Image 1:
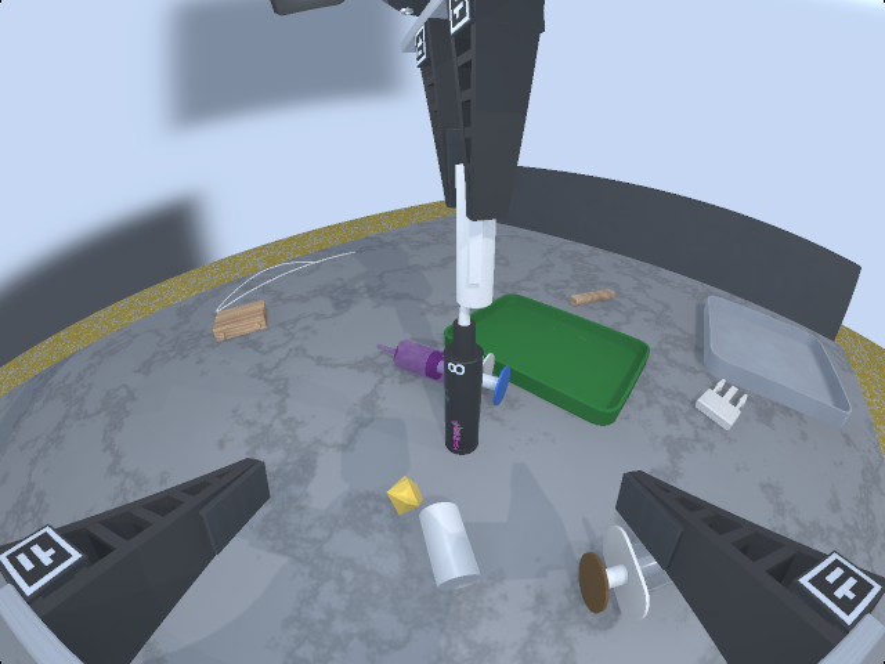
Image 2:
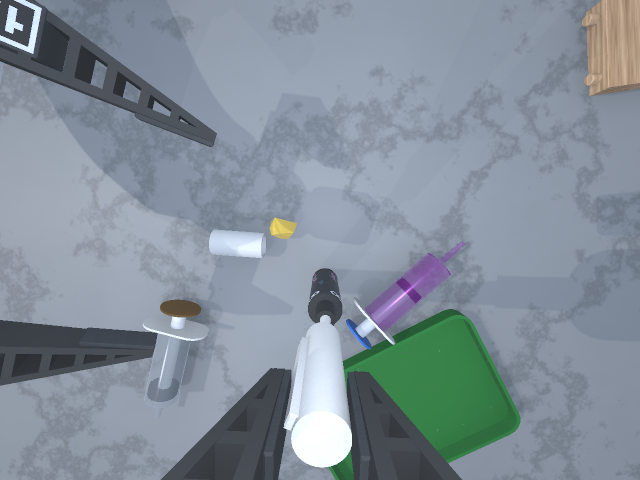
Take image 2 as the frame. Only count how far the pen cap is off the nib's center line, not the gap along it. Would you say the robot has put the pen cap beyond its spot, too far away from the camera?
Yes
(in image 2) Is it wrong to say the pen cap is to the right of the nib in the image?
Yes
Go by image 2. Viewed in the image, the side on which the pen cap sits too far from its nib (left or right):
Left
